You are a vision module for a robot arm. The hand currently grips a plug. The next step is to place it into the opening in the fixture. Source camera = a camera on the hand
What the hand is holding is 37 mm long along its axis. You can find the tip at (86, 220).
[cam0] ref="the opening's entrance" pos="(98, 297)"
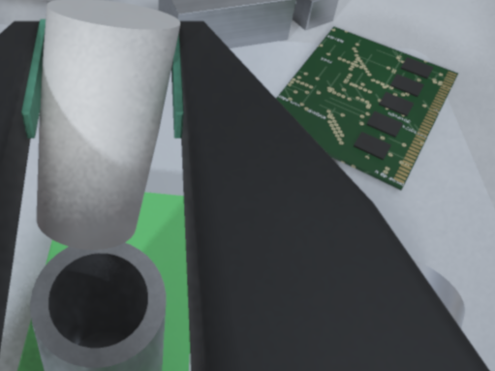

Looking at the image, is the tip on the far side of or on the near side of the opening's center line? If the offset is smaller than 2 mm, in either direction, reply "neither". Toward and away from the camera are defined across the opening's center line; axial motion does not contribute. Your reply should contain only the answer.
neither

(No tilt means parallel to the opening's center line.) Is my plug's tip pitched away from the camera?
No.

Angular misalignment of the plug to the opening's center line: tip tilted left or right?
left

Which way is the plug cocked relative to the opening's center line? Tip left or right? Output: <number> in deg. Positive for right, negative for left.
-12
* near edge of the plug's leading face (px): (94, 249)
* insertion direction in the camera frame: [-0.01, 0.75, 0.66]
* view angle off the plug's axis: 59°
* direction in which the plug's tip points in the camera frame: [-0.14, 0.95, 0.27]
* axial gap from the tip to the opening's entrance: 26 mm
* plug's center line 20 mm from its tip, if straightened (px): (78, 142)
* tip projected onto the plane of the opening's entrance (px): (94, 297)
